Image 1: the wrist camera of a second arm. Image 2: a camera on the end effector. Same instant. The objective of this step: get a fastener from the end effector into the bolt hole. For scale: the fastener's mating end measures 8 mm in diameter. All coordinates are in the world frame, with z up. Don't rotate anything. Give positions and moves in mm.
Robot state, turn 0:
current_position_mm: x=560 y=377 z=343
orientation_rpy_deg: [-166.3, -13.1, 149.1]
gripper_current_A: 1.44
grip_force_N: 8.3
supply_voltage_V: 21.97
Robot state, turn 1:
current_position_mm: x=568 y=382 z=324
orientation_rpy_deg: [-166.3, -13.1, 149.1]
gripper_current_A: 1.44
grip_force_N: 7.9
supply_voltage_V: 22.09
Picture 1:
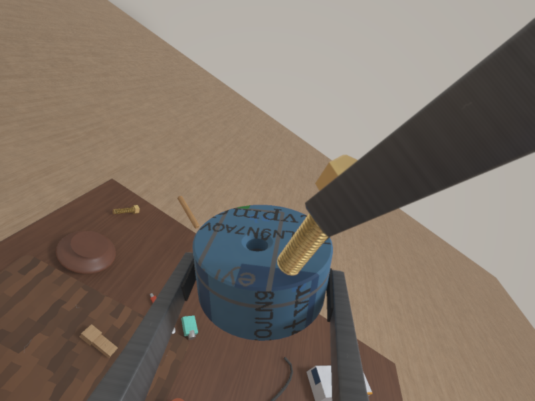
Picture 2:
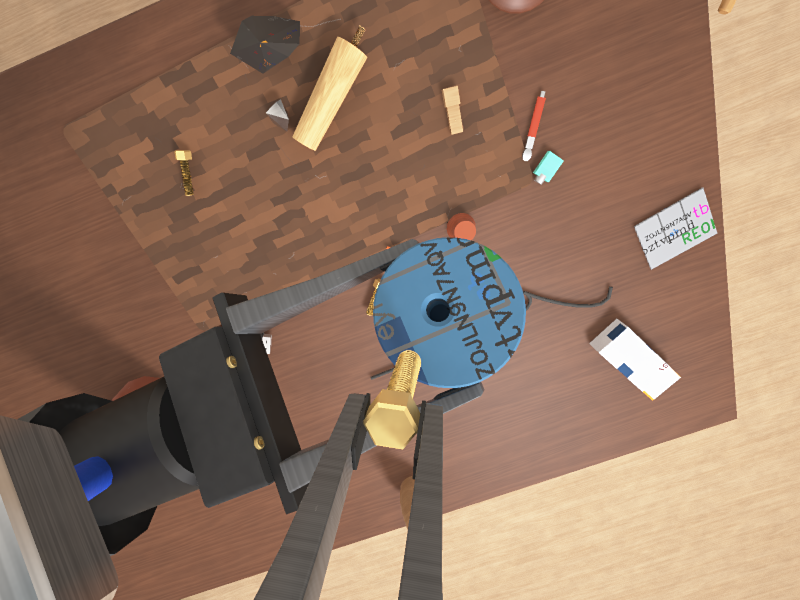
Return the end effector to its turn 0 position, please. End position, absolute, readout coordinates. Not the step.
x=560 y=377 z=343
